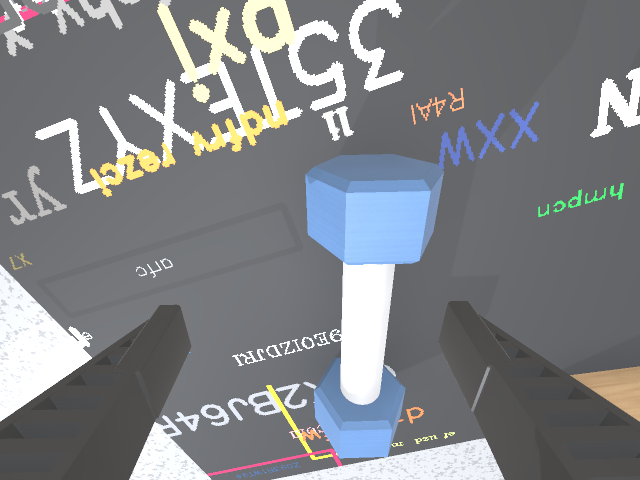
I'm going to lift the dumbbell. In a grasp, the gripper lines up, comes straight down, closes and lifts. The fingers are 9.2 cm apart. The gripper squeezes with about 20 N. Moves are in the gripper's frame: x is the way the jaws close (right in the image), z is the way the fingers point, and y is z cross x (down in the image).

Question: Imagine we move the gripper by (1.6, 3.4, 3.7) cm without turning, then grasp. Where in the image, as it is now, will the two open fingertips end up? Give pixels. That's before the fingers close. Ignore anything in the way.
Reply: (258, 324) and (432, 321)

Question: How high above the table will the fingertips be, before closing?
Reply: 2.4 cm

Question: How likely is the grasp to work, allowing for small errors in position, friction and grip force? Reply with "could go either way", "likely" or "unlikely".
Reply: could go either way

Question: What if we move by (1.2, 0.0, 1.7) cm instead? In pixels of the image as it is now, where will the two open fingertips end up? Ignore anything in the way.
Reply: (232, 296) and (455, 293)

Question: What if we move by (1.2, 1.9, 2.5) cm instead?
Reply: (242, 318) and (439, 315)
